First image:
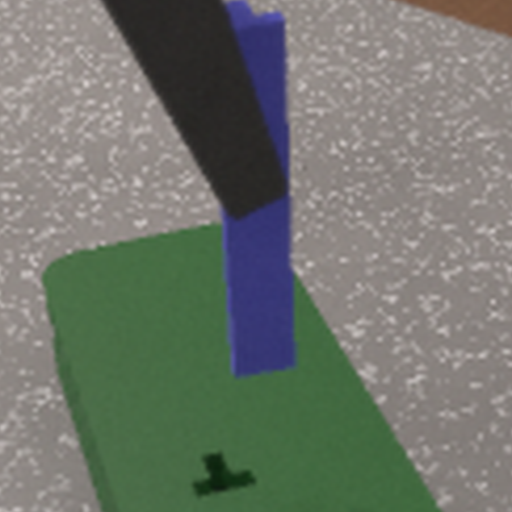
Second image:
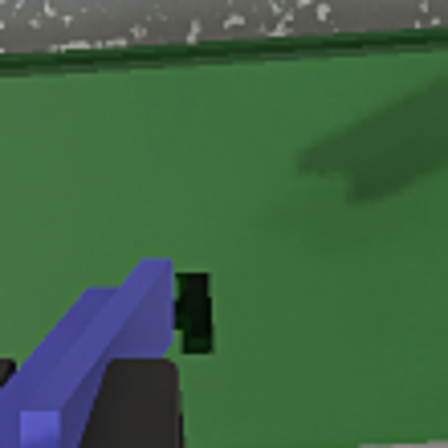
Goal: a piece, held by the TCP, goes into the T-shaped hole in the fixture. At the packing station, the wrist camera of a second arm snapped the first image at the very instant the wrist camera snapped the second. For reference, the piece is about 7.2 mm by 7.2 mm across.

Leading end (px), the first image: [258, 356]
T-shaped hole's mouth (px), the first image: [219, 472]
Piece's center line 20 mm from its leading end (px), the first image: [251, 206]
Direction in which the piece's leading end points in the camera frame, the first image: [0.11, 0.74, 0.66]
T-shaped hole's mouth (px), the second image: [170, 315]
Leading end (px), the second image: [130, 299]
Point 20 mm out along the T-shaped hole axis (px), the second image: [128, 378]
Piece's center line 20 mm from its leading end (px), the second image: [78, 368]
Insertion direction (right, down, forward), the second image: [0.00, -0.09, 1.00]
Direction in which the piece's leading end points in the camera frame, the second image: [0.00, -0.09, 1.00]
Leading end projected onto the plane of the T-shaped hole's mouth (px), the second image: [164, 253]
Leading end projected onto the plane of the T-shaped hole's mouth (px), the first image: [263, 461]

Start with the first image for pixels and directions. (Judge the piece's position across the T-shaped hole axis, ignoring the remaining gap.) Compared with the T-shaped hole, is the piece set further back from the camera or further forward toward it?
Further back

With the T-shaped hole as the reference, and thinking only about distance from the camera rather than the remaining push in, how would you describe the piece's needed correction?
Closer to the camera

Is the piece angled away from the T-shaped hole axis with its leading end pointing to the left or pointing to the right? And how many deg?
0°

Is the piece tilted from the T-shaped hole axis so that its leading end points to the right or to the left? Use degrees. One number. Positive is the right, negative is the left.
0

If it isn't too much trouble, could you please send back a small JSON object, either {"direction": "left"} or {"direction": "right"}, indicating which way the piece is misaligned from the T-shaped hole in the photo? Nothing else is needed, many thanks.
{"direction": "right"}

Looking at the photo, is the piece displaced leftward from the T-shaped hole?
No

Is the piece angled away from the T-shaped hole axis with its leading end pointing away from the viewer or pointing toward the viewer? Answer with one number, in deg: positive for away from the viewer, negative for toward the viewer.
0

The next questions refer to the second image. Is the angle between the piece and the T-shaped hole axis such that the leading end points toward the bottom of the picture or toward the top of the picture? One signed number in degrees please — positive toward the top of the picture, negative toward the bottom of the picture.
0

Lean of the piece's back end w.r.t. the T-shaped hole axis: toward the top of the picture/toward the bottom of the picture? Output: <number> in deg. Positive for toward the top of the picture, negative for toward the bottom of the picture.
0
